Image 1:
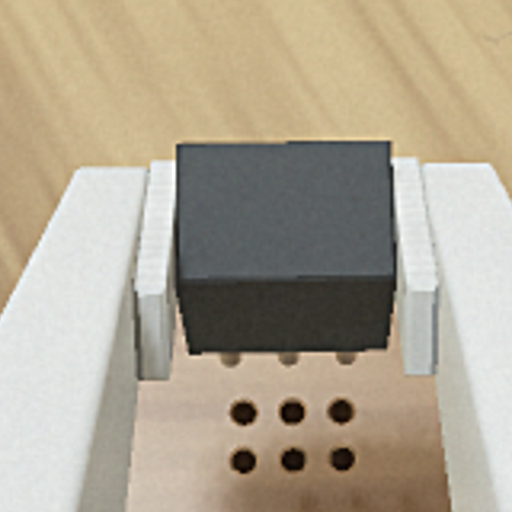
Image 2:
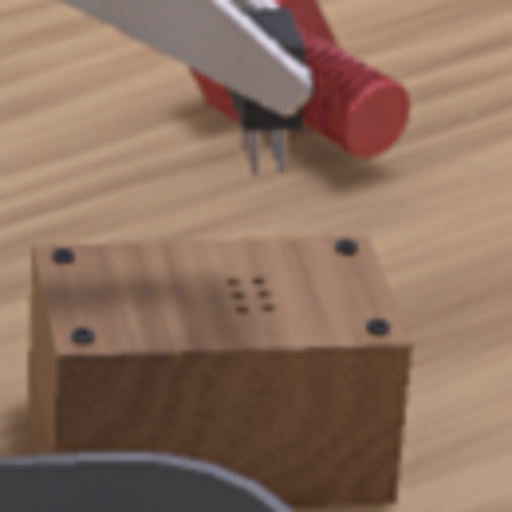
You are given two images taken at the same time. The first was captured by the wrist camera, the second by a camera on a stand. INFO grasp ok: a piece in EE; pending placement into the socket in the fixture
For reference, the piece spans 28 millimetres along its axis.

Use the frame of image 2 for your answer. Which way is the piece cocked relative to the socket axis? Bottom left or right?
right
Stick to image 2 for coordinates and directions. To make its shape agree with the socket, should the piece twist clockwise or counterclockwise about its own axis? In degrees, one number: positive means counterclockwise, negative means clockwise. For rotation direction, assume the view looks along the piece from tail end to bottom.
0
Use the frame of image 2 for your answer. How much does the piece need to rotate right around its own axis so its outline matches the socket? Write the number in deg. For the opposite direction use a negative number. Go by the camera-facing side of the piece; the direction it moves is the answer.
0
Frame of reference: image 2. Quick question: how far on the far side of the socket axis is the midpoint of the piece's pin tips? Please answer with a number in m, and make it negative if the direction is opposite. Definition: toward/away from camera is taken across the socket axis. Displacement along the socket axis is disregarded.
0.0005
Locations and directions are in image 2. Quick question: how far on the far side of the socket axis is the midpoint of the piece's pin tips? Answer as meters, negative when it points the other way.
0.0005
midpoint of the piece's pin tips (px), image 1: [288, 327]
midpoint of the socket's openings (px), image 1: [293, 435]
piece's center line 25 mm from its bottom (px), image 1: [285, 223]
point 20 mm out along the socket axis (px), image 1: [292, 371]
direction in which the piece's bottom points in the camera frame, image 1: [-0.02, 0.44, 0.90]
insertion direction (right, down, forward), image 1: [-0.03, 0.47, 0.88]
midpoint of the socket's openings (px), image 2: [250, 294]
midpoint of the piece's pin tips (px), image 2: [263, 158]
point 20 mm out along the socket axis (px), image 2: [257, 204]
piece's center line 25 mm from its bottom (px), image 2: [266, 41]
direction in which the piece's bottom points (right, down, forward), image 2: [0.04, 0.87, 0.48]
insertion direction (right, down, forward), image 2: [0.00, 0.88, 0.48]
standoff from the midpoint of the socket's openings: 0.0298 m
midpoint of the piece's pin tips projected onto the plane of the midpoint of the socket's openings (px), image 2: [253, 293]
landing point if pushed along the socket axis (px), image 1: [289, 429]
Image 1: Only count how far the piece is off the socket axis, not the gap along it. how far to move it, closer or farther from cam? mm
closer, 0.6 mm
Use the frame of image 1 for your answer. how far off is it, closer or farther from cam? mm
farther, 0.6 mm
